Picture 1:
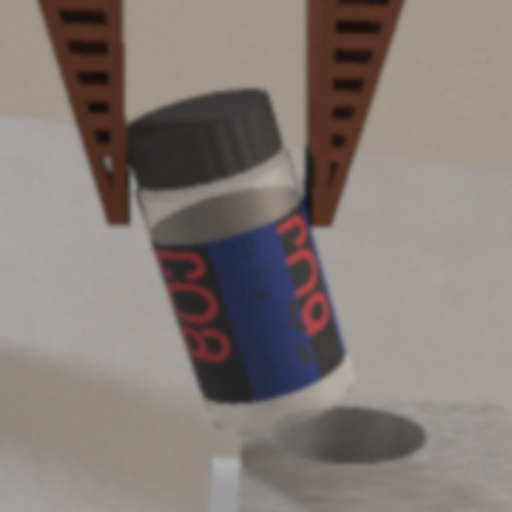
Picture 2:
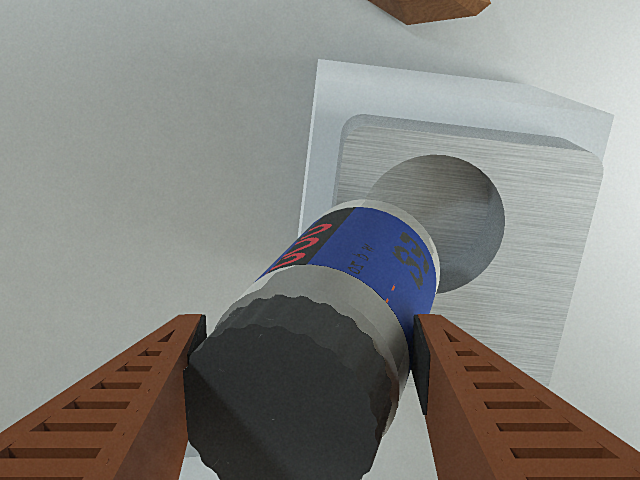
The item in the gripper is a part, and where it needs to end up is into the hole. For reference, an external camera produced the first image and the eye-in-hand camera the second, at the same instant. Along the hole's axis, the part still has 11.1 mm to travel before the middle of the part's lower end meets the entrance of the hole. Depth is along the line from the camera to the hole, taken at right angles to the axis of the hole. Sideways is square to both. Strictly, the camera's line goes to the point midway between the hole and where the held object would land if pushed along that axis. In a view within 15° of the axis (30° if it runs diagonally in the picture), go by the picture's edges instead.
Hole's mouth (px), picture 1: (348, 434)
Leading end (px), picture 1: (283, 404)
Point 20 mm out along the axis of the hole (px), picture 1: (350, 359)
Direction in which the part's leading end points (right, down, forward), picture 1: [0.21, 0.86, 0.46]
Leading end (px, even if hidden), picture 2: (370, 265)
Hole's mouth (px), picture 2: (431, 226)
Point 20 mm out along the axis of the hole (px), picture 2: (444, 251)
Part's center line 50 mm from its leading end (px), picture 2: (315, 353)
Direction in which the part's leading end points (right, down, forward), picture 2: [0.29, -0.32, 0.91]
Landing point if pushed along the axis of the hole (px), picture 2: (367, 250)
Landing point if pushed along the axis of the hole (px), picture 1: (283, 446)

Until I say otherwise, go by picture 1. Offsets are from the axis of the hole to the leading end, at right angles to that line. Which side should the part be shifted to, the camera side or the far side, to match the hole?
The far side, 9.3 mm.

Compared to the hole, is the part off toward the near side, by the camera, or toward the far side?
Toward the near side, 9.3 mm.

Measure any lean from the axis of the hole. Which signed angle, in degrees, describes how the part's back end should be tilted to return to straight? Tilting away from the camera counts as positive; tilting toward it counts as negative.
+3°

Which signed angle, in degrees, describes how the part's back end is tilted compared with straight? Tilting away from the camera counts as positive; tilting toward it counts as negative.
-3°

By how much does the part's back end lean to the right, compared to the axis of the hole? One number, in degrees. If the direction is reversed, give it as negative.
-16

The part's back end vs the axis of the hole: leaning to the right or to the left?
Left

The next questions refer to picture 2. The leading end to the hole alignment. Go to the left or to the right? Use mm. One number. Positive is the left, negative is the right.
-18.7

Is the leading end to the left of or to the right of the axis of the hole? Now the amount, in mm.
Left, 18.7 mm
